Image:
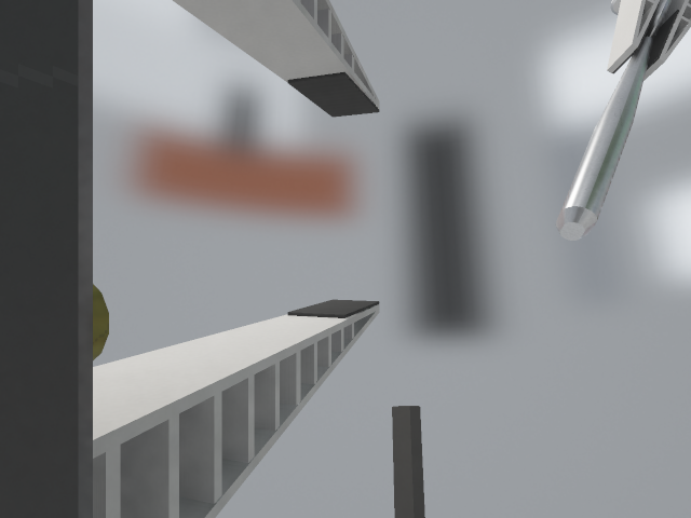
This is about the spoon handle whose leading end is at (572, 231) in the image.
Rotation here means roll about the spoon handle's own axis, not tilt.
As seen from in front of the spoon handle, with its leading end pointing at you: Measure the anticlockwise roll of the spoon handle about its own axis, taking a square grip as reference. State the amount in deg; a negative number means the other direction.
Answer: 14.8
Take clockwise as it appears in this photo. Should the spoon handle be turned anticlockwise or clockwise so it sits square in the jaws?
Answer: Clockwise
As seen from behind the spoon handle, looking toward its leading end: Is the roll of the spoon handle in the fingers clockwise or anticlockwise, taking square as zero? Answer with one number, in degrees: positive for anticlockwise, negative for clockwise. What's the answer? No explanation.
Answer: -14.8
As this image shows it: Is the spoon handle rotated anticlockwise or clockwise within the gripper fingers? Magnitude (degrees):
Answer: 14.8° anticlockwise
